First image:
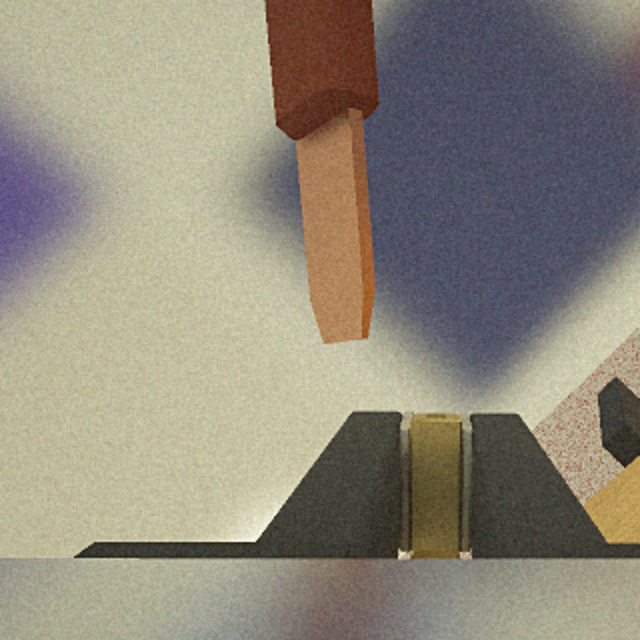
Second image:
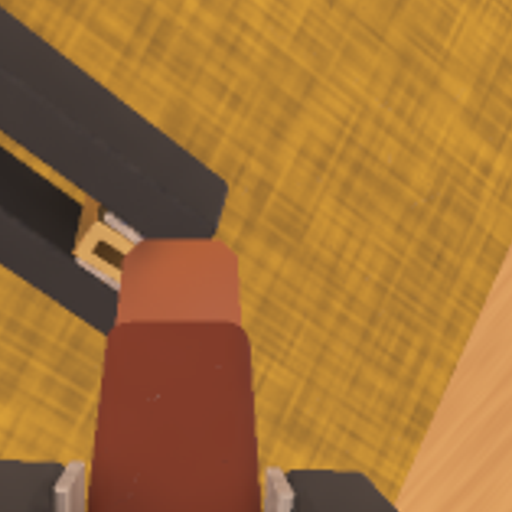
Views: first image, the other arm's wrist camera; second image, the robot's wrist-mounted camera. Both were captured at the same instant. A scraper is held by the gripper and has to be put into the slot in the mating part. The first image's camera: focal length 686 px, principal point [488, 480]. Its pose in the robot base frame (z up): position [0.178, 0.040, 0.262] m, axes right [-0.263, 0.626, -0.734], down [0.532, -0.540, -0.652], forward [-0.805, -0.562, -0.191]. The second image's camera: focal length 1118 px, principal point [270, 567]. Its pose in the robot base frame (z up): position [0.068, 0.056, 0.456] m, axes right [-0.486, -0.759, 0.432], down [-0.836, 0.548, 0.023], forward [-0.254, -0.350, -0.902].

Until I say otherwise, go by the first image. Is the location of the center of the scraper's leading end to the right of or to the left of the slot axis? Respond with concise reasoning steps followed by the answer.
Tip at [344, 341], slot at [436, 415]
Gap along the axis ≈ 12.9 mm
Pushed straight in, it lands at [345, 414]
Its miss has a component of 91.0 px to the left
Scale that way ≈ 5.57 px/mm
Offset = 91.0 / 5.57 = 16.3 mm
=> Left

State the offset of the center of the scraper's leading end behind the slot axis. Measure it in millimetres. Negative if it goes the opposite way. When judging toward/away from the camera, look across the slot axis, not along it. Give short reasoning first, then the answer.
The first image: tip at [344, 341], slot at [436, 415]
The second image: tip at [181, 242], slot at [141, 274]
Let g be the gap along the axis, d the offset away from the first image's camera, and s the offset to the right in the first image
s ≈ -16.3 mm
In the first image it looks 12.8 mm out along the axis: 1.0 g + 0.05 d = 12.8
In the second image it looks 6.1 mm across the axis (right is positive): 0.92 d - 0.39 s = 6.1
Solving: g = 12.8 mm, d = -0.3 mm
=> -0.3

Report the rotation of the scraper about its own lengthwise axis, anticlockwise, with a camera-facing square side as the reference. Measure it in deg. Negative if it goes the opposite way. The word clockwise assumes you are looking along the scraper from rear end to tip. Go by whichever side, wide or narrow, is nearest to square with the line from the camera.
+29

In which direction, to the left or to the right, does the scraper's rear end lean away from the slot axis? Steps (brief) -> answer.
Tip at [344, 341]
50 mm back along its center line: [319, 34]
If it were straight, that would be at [342, 36]
The difference has a component of 22.6 px to the left
At about 6.17 px/mm, that's 22.6 / 6.17 = 3.7 mm
Its rear end leans asin(3.7 / 50) = 4° that way, so its tip points to the right
=> Left

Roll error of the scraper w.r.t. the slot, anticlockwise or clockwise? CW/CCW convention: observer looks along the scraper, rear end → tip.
Anticlockwise
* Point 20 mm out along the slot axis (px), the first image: [437, 303]
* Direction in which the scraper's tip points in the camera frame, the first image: [0.05, 0.99, 0.15]
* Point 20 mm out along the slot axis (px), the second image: [133, 333]
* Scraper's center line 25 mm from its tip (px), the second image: [179, 313]
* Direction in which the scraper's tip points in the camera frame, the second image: [-0.05, -0.66, 0.75]
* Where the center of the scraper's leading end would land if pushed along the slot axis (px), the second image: [184, 206]

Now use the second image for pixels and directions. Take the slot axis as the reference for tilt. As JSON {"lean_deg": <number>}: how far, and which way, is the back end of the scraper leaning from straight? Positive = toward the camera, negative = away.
{"lean_deg": 4}

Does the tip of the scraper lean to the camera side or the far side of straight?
It leans to the far side, by 4°.

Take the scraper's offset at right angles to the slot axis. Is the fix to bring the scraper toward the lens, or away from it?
Away from the lens, 15.0 mm.

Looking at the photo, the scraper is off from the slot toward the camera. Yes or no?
Yes
